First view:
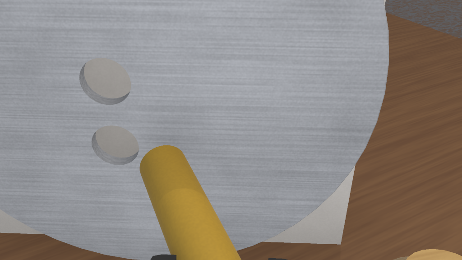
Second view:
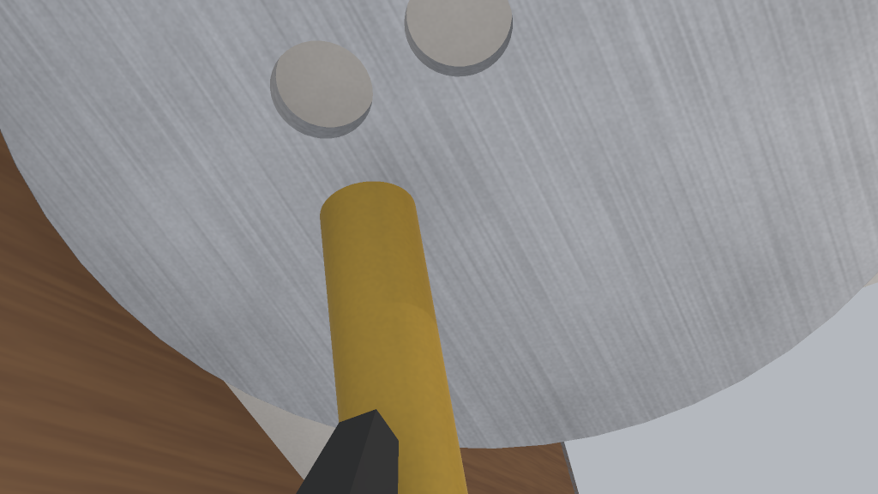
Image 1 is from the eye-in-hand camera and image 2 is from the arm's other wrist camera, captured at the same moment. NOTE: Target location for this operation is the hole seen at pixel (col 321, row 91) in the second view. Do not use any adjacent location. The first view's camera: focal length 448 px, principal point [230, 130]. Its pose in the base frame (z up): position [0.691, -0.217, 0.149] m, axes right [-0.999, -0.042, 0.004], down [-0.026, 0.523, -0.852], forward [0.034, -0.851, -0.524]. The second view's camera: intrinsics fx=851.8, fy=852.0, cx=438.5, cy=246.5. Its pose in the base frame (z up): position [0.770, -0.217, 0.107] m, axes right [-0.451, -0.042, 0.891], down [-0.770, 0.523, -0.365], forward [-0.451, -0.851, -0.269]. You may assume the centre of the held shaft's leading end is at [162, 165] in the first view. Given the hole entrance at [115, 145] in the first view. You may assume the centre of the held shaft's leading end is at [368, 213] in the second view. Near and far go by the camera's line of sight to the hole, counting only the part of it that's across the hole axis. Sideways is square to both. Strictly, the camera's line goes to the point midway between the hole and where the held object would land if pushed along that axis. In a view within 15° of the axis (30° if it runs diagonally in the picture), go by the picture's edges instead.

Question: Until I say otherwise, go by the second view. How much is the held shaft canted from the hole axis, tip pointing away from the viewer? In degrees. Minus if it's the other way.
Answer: -17
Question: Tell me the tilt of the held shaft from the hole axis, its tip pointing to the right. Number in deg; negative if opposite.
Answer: -18
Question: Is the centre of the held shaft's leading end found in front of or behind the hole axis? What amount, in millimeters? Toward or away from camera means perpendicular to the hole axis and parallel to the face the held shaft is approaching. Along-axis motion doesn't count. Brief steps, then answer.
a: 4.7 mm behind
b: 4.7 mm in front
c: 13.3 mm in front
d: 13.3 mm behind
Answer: The second view: tip at [368, 213], hole at [321, 91]
The first view: tip at [162, 165], hole at [115, 145]
Let g be the gap along the axis, d the offset away from the second view's camera, and s the offset to the right in the second view
s ≈ 13.0 mm
In the second view it looks 14.6 mm out along the axis: 0.4 g + 0.91 d - 0.11 s = 14.6
In the first view it looks -0.4 mm out along the axis: 0.61 g + 0.25 d - 0.75 s = -0.4
Solving: g = 9.9 mm, d = 13.3 mm
So: d
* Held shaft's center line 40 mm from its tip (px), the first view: [201, 249]
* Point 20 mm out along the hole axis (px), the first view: [98, 181]
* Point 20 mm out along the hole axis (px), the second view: [298, 143]
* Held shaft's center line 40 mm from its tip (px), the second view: [399, 443]
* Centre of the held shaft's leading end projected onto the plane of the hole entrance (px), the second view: [374, 184]
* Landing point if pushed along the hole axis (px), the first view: [167, 148]
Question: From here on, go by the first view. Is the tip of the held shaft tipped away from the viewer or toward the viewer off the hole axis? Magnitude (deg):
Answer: Away, 10°
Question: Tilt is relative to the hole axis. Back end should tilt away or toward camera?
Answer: away
